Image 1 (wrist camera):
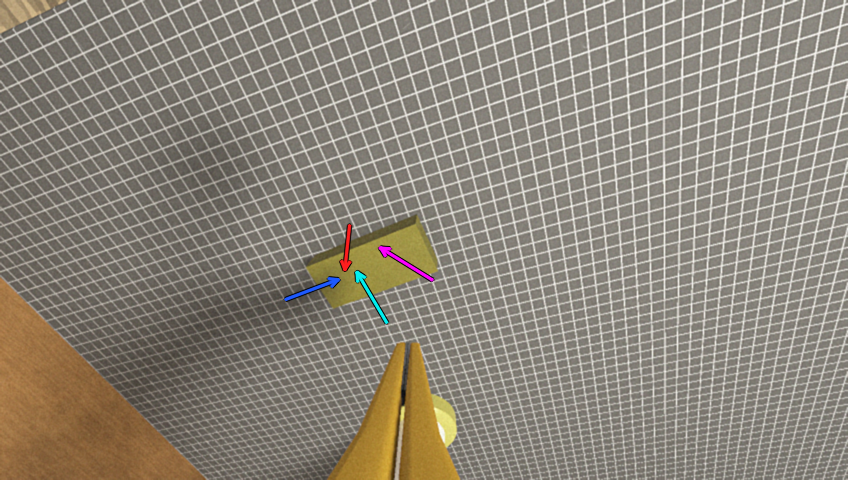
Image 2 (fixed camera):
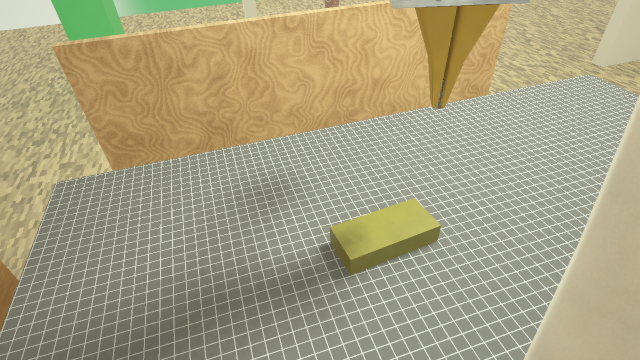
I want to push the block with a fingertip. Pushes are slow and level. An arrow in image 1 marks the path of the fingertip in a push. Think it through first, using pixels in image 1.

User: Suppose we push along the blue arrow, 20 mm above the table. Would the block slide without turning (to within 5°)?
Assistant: Center of mass: (373, 262)
Path: (285, 299) to (337, 279)
The line of the push goes through the center of mass.
That leaves almost no lever to turn it.
Answer: Yes.
